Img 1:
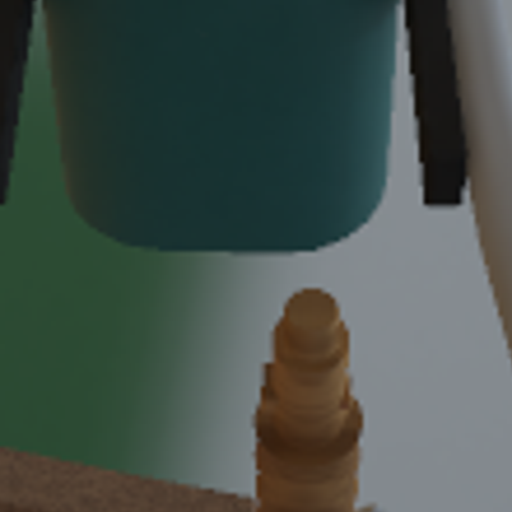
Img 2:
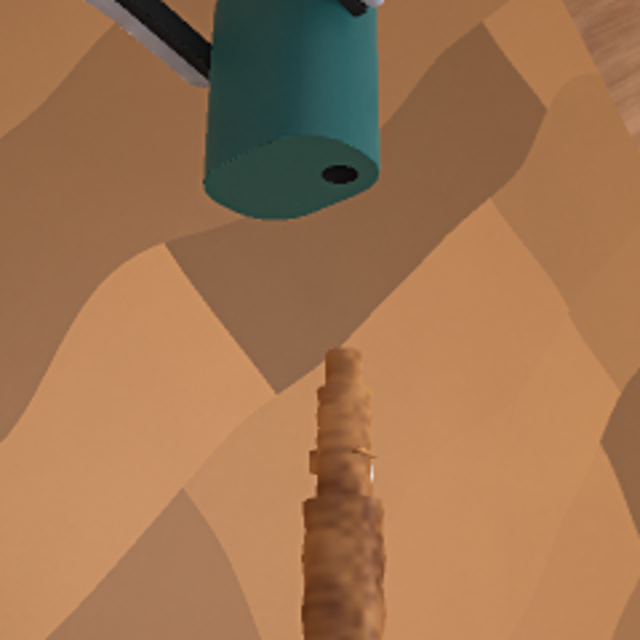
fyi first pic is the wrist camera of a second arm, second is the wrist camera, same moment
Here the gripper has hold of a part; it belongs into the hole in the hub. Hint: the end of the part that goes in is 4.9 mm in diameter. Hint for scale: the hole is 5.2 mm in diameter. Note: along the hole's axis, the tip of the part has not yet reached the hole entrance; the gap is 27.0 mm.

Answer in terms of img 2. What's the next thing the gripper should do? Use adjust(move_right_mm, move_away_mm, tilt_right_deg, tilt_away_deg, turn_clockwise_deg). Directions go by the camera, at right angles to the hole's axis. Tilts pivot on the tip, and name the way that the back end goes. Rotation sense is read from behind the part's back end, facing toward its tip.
adjust(-0.6, 0.3, 0, 0, 0)
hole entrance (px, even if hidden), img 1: (307, 124)
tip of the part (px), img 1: (311, 309)
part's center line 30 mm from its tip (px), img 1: (307, 469)
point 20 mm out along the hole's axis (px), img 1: (304, 266)
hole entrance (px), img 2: (339, 174)
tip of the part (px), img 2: (344, 354)
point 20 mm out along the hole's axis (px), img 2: (339, 305)
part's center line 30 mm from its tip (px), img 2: (343, 583)
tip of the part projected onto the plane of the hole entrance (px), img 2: (344, 173)
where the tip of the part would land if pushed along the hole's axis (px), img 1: (316, 123)
